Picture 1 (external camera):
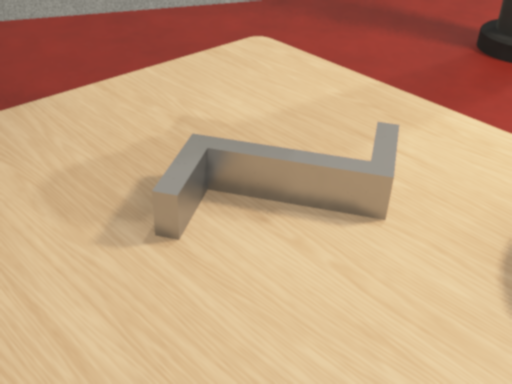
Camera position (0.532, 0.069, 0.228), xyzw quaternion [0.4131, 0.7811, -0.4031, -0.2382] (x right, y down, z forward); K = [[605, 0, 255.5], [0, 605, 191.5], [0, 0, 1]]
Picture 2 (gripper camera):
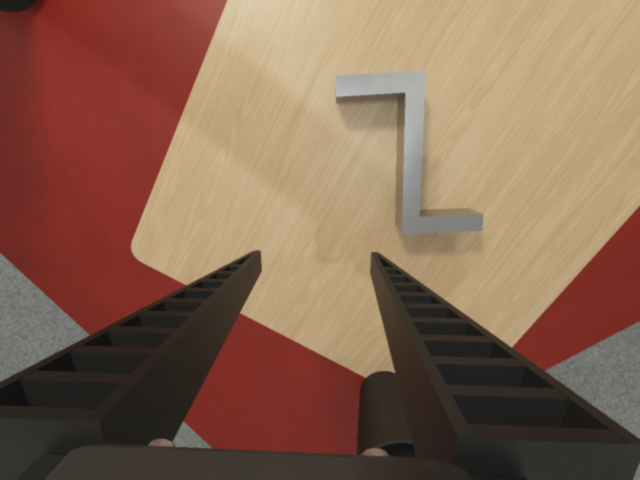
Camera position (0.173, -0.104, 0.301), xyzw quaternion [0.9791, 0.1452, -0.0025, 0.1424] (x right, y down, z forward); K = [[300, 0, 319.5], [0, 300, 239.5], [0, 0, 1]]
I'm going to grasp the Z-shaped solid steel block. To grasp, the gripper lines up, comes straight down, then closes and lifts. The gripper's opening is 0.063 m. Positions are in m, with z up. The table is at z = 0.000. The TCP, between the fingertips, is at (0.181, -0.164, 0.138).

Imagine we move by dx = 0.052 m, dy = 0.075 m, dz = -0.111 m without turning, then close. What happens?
It's held firmly, and lifts cleanly.

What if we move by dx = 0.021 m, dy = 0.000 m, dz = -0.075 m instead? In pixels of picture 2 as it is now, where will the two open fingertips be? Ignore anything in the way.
(307, 236) and (384, 237)

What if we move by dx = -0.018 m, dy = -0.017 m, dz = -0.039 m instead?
(244, 256) and (331, 257)
